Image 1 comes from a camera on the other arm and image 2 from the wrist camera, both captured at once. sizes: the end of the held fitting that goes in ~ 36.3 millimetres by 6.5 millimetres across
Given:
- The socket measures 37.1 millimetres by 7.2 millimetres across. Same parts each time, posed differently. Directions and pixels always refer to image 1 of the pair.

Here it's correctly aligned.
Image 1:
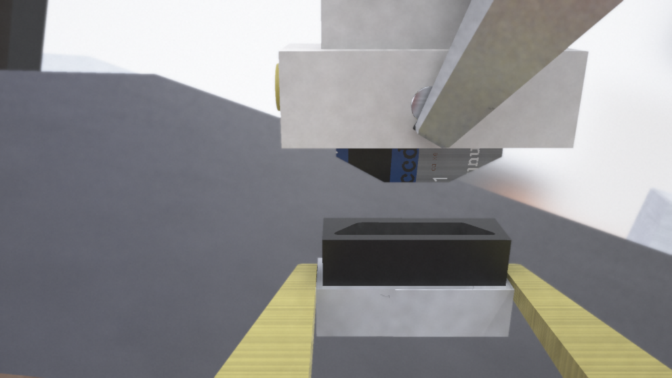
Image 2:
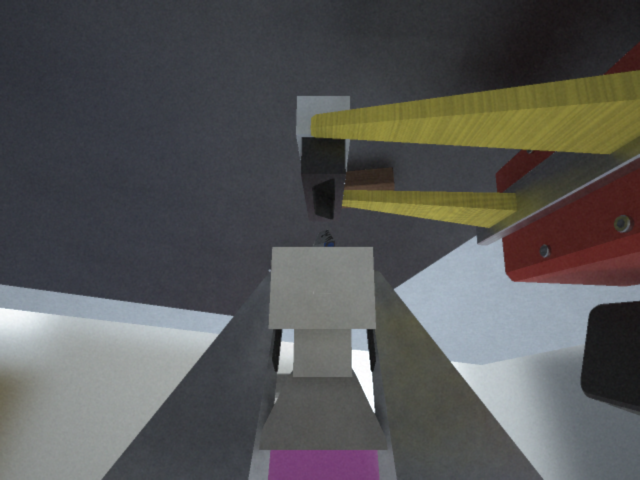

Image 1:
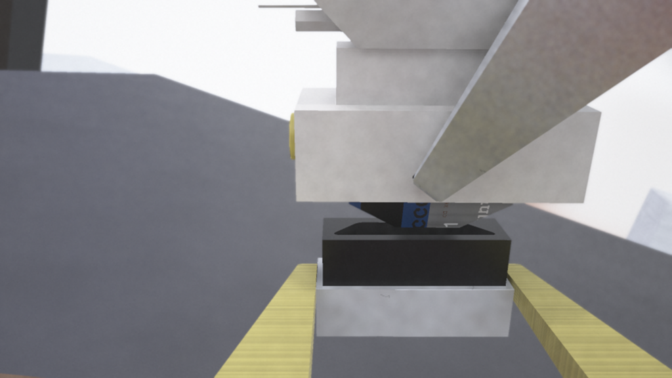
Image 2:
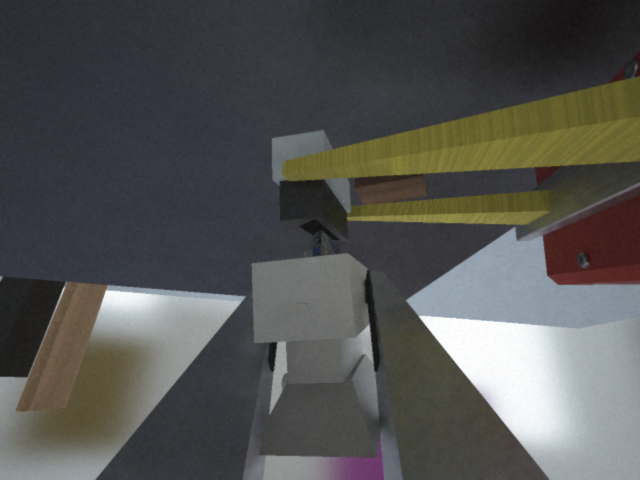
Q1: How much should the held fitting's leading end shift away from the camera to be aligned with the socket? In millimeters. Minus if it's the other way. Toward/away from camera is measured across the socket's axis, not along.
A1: 1.1

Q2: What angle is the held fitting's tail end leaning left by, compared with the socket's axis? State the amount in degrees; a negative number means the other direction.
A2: -0.6

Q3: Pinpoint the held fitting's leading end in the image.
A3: (426, 224)

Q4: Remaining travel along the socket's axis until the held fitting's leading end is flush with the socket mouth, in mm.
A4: 1.6 mm
